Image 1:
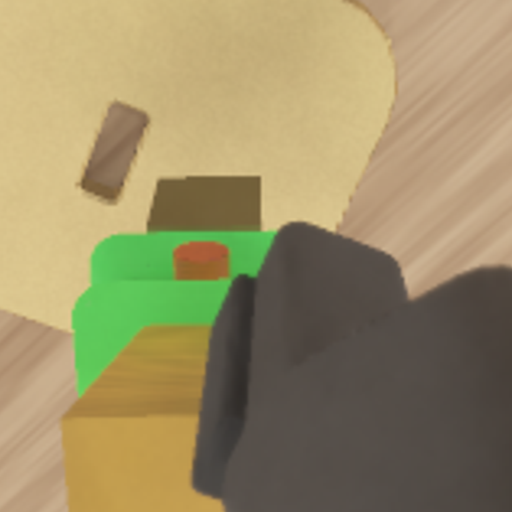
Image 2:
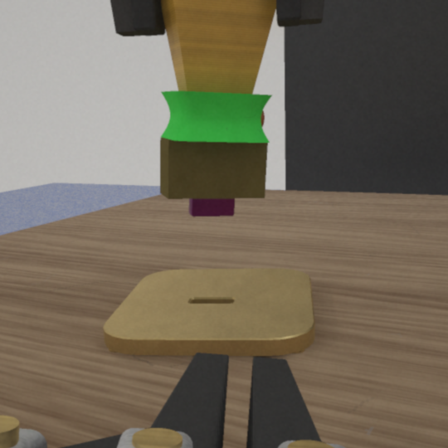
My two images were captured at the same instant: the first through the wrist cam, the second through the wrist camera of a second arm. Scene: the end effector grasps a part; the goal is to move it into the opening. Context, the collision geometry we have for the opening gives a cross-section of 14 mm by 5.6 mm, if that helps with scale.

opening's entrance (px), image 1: (113, 154)
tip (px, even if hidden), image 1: (215, 272)
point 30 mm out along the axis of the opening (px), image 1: (80, 250)
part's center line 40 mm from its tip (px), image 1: (199, 456)
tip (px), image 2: (211, 215)
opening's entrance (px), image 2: (212, 300)
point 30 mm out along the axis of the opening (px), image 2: (207, 206)
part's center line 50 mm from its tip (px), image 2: (217, 20)
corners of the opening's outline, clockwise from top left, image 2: (191, 297), (234, 297), (232, 302), (189, 303)
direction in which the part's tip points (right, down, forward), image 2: [-0.04, 0.95, 0.30]
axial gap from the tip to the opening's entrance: 30.1 mm
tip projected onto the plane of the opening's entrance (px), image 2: (216, 316)
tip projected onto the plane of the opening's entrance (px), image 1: (225, 173)
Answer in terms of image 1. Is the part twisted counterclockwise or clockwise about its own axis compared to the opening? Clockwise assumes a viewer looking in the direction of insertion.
counterclockwise
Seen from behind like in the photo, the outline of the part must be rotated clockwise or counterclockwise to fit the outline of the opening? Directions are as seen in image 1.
clockwise
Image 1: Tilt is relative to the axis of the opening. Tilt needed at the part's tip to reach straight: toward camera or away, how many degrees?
Toward, 4°
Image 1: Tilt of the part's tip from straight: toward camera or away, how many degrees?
Away, 4°
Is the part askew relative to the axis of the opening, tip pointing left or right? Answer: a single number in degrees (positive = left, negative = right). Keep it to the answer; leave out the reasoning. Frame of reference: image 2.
4
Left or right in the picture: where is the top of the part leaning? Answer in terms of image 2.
Right
